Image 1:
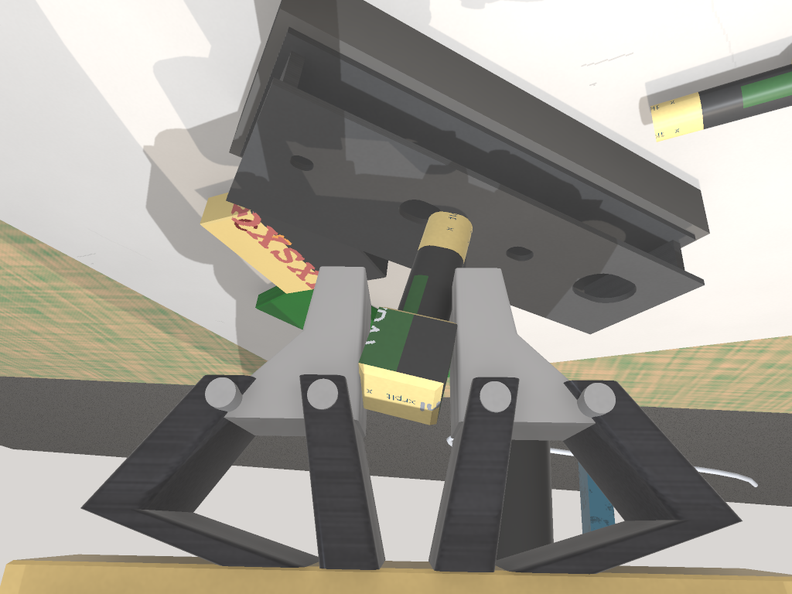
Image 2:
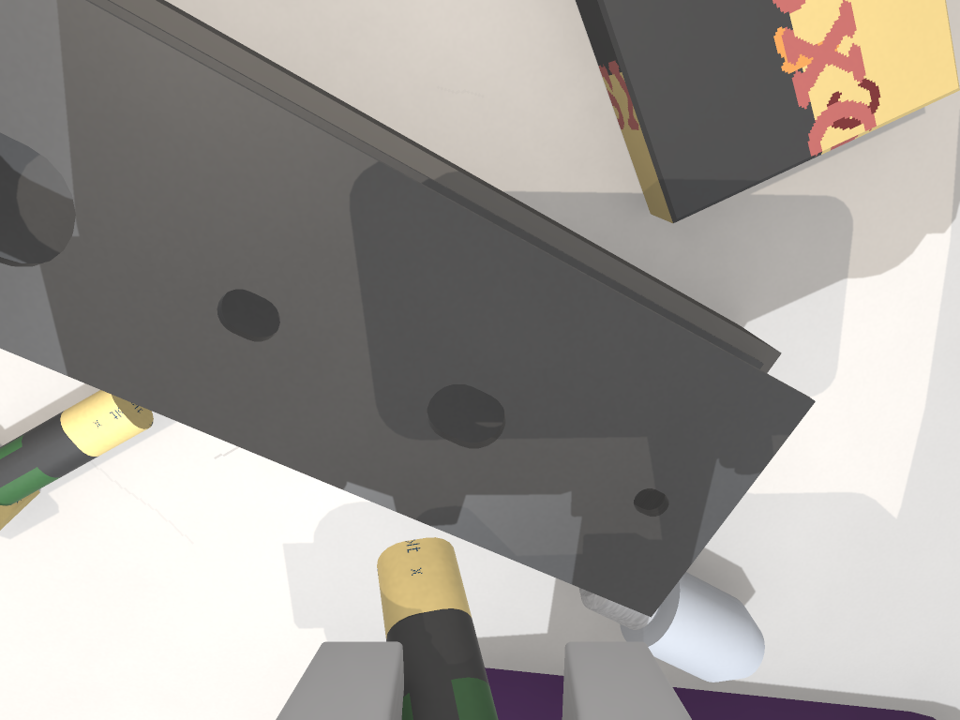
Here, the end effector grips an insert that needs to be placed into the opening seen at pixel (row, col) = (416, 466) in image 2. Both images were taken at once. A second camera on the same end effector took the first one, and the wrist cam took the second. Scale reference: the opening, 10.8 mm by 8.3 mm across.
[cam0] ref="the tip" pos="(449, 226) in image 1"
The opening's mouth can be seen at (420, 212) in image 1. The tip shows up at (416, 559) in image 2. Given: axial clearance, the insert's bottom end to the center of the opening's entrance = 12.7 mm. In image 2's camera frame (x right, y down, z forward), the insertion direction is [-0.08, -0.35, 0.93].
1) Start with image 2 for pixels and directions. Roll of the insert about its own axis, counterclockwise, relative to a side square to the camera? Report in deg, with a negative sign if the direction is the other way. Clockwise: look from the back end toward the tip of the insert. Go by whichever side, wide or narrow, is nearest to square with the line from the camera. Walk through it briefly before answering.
Across its tip, its midline runs from (377, 566) to (454, 553)
Square to the camera, that would run from (377, 569) to (454, 550)
So it's rolled about 6° clockwise
=> -6

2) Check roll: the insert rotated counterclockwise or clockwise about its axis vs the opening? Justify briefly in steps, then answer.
Across its tip, its midline runs from (377, 566) to (454, 553)
Matched to the opening, that would run from (381, 552) to (449, 567)
So it's rolled about 29° counterclockwise
=> counterclockwise

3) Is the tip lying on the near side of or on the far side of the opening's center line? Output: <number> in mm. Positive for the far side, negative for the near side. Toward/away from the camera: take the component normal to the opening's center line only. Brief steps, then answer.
Image 2: tip at (416, 559), opening at (466, 416)
Image 1: tip at (449, 226), opening at (420, 212)
Let g be the gap along the axis, d the offset away from image 2's camera, and s the offset to the right in image 2
s ≈ -6.9 mm
In image 2 it looks 16.3 mm out along the axis: 0.43 g + 0.9 d + 0.08 s = 16.3
In image 1 it looks 2.2 mm out along the axis: 0.79 g - 0.61 d + 0.03 s = 2.2
Solving: g = 12.8 mm, d = 12.6 mm
=> 12.6

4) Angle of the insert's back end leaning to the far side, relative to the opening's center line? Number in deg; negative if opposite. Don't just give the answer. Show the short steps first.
If it were straight, the insert would be seen about 37° from end-on
It's seen about 49° from end-on
Its back end leans 49 - 37 = 12° to the far side, so its tip points to the near side
=> 12

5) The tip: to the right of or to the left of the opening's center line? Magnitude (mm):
6.9 mm left

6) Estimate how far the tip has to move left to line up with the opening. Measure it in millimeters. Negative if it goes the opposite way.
-6.9
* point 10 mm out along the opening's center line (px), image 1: (417, 247)
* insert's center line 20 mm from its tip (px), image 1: (428, 297)
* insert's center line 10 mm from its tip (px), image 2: (430, 631)
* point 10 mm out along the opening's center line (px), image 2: (470, 453)
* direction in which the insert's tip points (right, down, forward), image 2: [-0.23, -0.52, 0.82]
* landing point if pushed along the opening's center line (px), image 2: (418, 501)
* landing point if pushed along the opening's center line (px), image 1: (452, 178)

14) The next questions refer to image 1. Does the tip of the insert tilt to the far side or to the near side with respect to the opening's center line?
far side

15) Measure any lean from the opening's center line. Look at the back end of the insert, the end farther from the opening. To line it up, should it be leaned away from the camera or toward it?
Away
